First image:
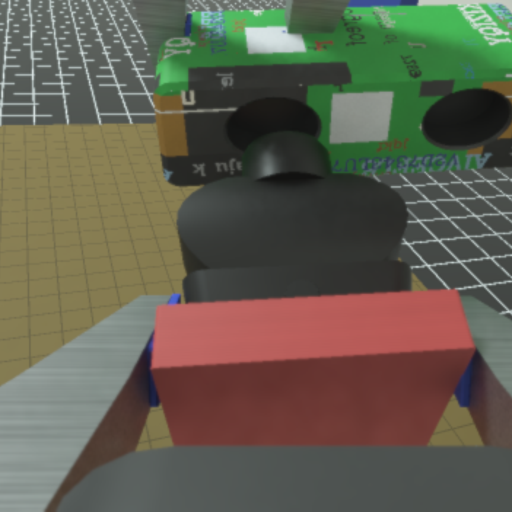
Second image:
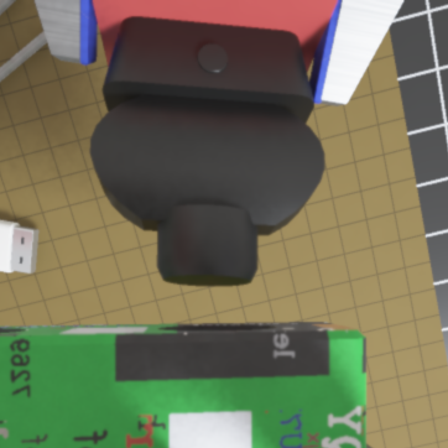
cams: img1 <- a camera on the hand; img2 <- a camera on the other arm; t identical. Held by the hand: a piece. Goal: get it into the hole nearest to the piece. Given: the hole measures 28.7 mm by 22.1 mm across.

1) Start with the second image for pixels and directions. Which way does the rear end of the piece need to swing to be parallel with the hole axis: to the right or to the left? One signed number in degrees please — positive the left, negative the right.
+1

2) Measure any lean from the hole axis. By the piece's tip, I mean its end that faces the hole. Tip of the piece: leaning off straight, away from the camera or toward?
Toward

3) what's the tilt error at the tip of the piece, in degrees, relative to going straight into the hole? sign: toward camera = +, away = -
+9°

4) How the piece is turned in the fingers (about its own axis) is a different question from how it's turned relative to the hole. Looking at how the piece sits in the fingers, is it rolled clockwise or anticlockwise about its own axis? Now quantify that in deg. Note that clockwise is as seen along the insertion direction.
Clockwise, 1°
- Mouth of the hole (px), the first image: [273, 130]
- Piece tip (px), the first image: [285, 151]
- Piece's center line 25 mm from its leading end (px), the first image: [291, 218]
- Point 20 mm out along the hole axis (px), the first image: [279, 169]
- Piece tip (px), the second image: [207, 281]
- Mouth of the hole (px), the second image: [217, 327]
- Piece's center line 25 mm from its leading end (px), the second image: [208, 186]
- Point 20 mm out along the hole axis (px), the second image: [216, 249]
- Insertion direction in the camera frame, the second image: [0.01, 1.00, 0.04]
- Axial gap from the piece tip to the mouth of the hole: 12.0 mm
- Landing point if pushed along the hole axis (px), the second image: [208, 327]
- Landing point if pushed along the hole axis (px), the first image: [281, 128]

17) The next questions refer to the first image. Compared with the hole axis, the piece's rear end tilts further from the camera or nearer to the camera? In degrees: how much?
Further, 9°

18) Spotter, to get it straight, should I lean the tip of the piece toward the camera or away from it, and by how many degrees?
Away from the camera, 9°
